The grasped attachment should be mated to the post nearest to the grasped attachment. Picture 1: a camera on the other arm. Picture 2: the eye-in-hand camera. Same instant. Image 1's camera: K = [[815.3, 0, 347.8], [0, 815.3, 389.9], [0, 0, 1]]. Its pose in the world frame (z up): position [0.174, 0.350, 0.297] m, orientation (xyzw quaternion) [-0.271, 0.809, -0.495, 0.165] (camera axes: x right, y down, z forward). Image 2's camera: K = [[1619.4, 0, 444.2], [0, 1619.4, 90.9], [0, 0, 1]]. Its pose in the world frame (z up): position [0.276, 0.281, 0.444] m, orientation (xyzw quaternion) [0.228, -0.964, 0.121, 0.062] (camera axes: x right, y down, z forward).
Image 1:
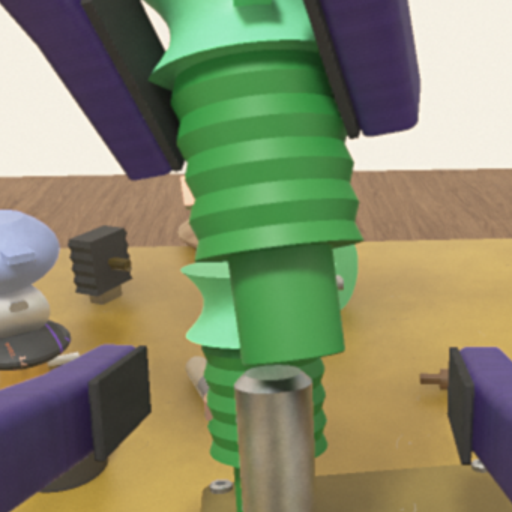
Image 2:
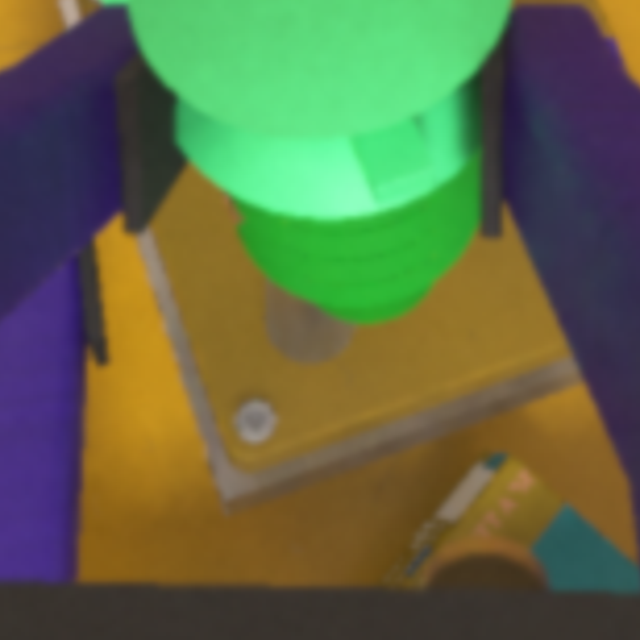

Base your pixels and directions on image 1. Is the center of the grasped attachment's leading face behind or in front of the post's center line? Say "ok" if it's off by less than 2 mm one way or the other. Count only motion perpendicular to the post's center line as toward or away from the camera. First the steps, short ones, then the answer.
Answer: Image 1: leading end at (294, 357), post at (272, 372)
Image 2: leading end at (368, 257), post at (322, 227)
Let g be the gap along the axis, d the offset away from image 1's camera, and s the offset to the right in image 1
s ≈ 4.1 mm
In image 1 it looks 2.4 mm out along the axis: 0.97 g + 0.26 d = 2.4
In image 2 it looks -3.0 mm out along the axis: 0.3 g + 0.87 d + 0.38 s = -3.0
Solving: g = 4.3 mm, d = -6.7 mm
Answer: in front
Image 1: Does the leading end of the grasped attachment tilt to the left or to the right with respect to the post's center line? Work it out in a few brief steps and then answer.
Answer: Leading end at (294, 357)
50 mm back along its center line: (255, 71)
If it were straight, that would be at (280, 59)
The difference has a component of 25.4 px to the left
At about 5.99 px/mm, that's 25.4 / 5.99 = 4.2 mm
Its rear end leans asin(4.2 / 50) = 5° that way, so its leading end points to the right
Answer: right
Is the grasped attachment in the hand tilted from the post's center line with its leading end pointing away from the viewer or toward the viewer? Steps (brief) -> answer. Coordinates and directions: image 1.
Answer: If it were straight, the grasped attachment would be seen about 76° from end-on
It's seen about 86° from end-on
Its rear end leans 86 - 76 = 10° away from the viewer, so its leading end points toward the viewer
Answer: toward
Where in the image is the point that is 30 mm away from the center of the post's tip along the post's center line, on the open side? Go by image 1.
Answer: (263, 209)
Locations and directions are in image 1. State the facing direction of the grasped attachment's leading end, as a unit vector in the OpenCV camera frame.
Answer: [0.13, 0.99, 0.11]
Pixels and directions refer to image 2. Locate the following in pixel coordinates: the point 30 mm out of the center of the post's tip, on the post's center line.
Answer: (332, 150)
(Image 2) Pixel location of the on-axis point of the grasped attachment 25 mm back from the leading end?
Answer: (353, 167)
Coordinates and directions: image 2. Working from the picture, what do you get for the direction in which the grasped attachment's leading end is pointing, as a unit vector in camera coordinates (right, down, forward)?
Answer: [0.03, 0.51, 0.86]
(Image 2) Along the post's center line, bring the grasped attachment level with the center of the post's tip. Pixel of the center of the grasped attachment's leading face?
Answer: (366, 266)
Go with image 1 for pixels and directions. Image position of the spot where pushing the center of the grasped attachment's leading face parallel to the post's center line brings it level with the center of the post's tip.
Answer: (295, 380)
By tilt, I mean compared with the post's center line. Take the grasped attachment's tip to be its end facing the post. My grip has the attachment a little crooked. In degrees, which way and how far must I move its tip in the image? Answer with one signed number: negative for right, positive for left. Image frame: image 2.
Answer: 9°
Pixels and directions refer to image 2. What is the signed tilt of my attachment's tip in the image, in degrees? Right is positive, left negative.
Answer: 9°
